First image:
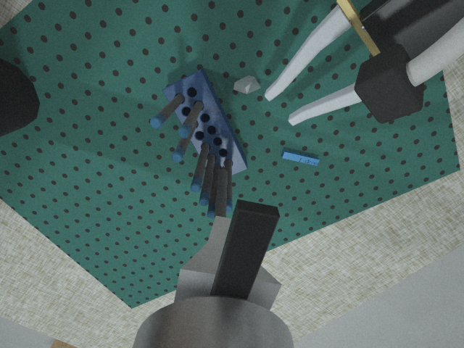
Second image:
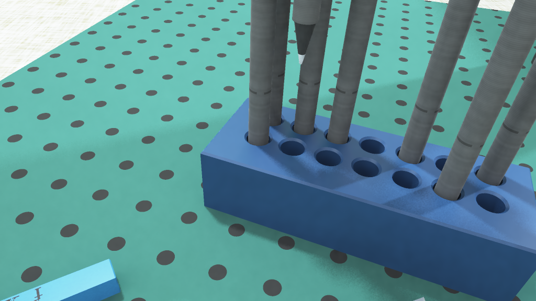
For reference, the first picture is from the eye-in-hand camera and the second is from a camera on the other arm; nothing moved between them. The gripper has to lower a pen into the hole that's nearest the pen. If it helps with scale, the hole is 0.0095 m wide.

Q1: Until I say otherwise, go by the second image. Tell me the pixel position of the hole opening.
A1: (292, 146)
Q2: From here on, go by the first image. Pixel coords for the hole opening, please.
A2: (222, 152)
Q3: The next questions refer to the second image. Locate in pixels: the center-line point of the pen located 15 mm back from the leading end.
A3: (305, 18)
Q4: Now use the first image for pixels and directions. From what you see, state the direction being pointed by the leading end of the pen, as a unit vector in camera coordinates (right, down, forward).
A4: [-0.01, -0.46, 0.89]
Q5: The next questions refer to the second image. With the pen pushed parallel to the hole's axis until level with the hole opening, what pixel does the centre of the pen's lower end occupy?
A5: (291, 149)
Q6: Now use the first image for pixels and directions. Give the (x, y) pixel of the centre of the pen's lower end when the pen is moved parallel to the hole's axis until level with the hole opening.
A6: (224, 152)
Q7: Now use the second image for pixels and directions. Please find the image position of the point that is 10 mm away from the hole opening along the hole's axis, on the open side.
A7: (295, 125)
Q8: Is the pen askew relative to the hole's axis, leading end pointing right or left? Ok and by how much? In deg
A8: 0.0 degrees
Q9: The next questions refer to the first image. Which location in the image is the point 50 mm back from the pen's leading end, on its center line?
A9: (221, 192)
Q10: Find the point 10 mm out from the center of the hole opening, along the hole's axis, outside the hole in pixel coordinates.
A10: (222, 156)
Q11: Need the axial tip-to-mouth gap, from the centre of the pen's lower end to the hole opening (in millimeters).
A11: 35.9 mm
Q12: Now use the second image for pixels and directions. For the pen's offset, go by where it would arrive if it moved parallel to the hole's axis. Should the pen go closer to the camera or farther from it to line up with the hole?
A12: Farther
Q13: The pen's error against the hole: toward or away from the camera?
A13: Toward
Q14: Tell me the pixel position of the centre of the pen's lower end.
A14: (300, 63)
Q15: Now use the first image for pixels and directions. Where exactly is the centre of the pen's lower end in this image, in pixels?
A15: (223, 165)
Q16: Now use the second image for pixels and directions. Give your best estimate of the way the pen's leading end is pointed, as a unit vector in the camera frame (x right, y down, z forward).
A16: [-0.05, 0.78, 0.63]
